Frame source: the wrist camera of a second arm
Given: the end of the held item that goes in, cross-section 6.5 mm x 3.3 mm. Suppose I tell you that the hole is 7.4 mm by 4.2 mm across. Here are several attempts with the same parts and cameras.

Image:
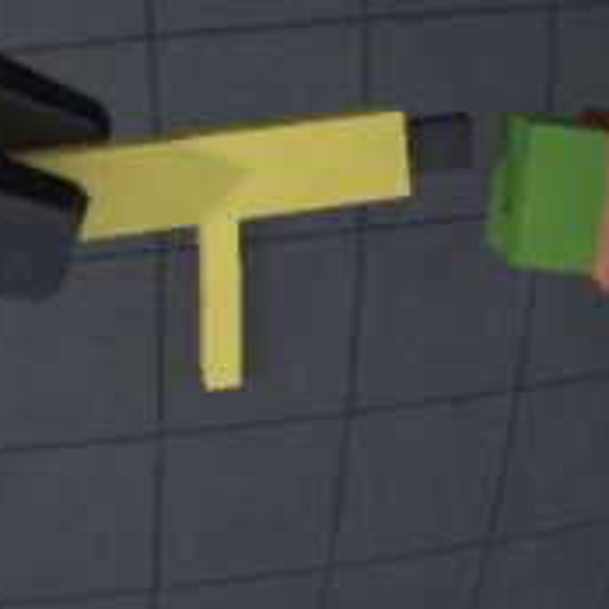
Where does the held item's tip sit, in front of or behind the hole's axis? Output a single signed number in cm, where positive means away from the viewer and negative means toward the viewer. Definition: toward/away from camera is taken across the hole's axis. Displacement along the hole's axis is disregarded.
-0.21
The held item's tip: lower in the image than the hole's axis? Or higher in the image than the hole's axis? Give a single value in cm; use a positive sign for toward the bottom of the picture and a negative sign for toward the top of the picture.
-0.47
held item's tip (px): x=468, y=139

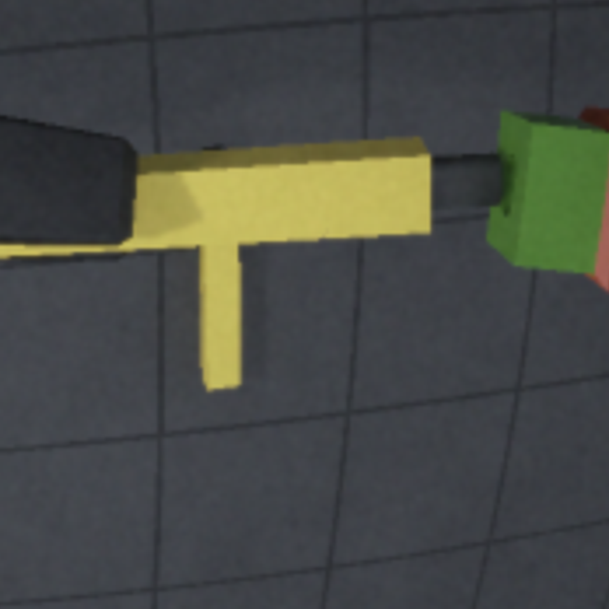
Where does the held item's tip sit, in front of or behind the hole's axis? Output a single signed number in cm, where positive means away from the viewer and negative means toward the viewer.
0.24
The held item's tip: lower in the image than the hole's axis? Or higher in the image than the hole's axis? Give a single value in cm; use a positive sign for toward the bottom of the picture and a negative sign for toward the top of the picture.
-0.05
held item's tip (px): x=498, y=179

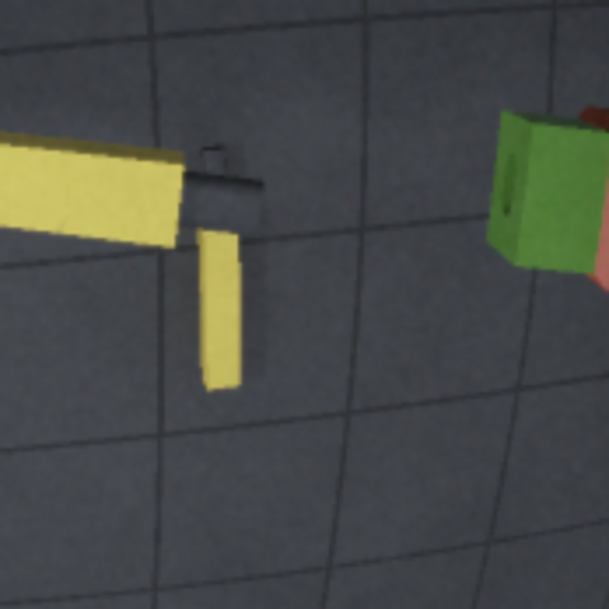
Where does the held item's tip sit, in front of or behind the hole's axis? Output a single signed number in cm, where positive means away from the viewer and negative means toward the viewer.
-0.42
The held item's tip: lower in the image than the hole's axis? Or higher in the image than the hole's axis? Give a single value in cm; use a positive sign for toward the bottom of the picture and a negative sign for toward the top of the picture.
0.55
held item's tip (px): x=260, y=208

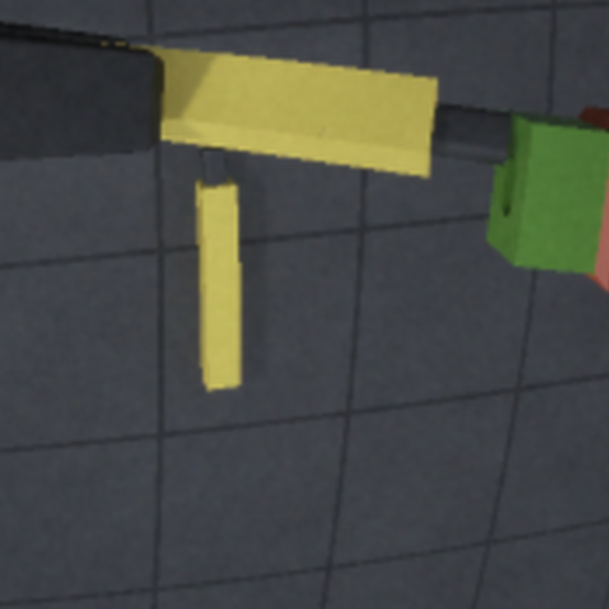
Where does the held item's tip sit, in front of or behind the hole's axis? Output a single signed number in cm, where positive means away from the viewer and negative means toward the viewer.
-0.10
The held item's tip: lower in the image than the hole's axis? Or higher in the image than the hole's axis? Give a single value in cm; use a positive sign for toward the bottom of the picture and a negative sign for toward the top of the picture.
-0.52
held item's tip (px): x=508, y=139

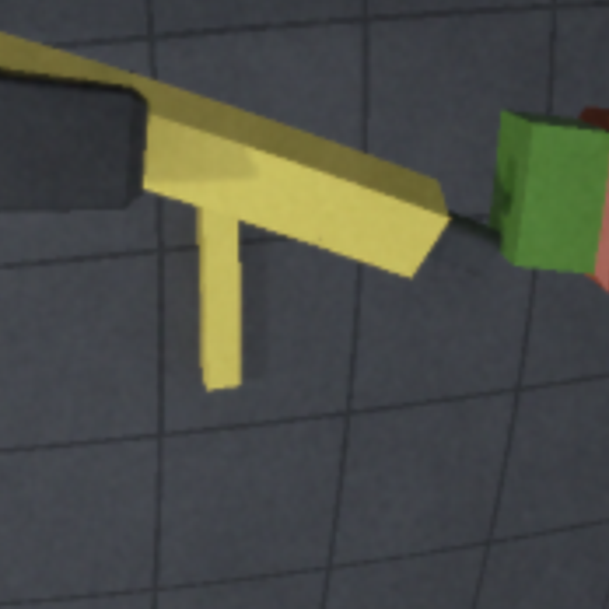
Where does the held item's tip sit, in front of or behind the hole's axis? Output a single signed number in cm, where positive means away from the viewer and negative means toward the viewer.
0.20
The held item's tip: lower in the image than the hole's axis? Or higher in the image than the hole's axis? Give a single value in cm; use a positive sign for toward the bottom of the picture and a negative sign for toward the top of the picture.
0.81
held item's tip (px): x=488, y=252

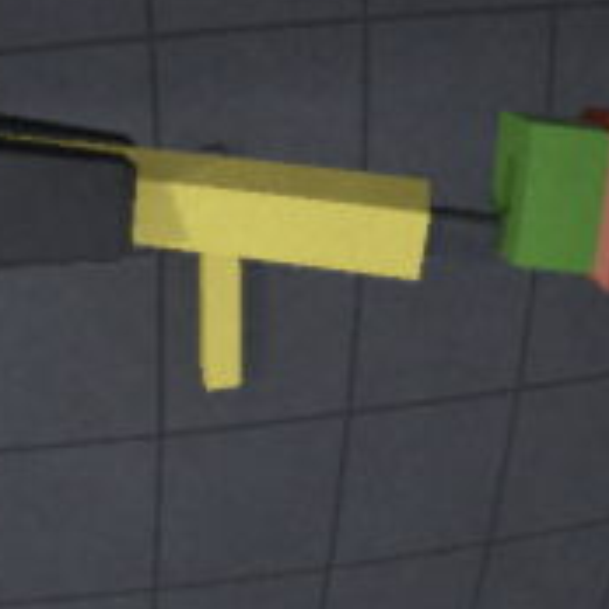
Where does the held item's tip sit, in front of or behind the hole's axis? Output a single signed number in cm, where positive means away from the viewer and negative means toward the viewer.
0.16
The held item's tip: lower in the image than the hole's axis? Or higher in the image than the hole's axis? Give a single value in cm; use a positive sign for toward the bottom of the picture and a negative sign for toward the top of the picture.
0.64
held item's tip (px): x=497, y=239

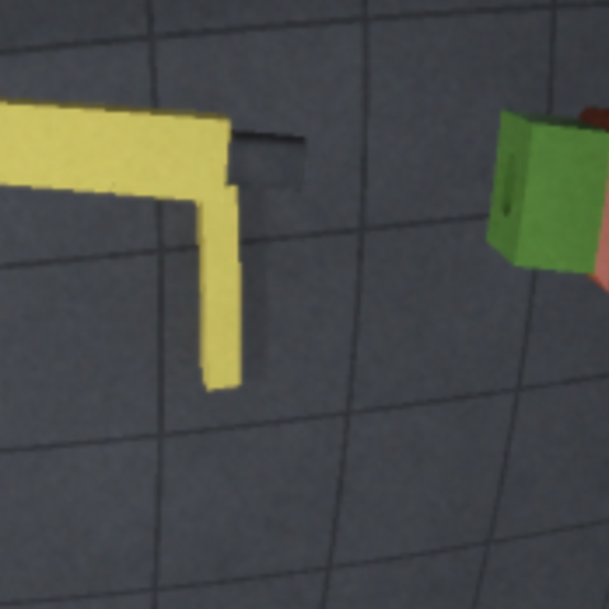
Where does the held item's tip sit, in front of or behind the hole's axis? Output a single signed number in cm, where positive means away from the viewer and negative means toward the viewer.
0.00
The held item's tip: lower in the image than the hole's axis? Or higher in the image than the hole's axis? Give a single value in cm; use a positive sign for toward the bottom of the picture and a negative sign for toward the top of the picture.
0.00
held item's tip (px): x=303, y=164

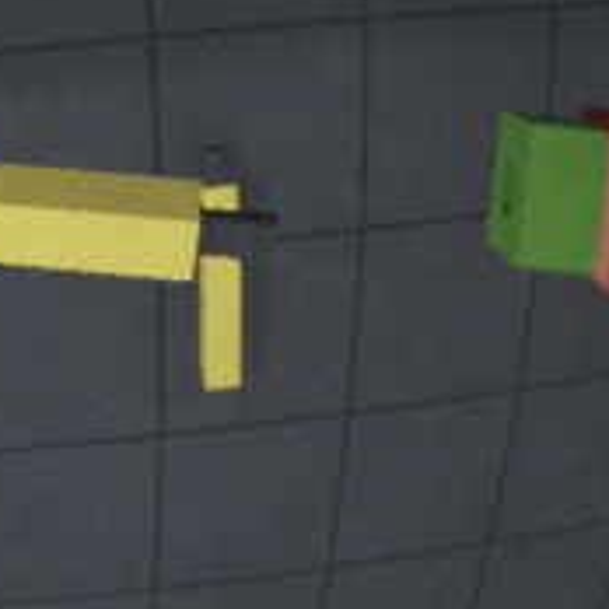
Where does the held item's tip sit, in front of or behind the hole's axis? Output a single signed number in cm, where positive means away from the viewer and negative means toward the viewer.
0.08
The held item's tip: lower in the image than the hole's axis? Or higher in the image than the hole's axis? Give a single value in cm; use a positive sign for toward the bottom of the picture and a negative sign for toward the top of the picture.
0.88
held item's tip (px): x=274, y=238
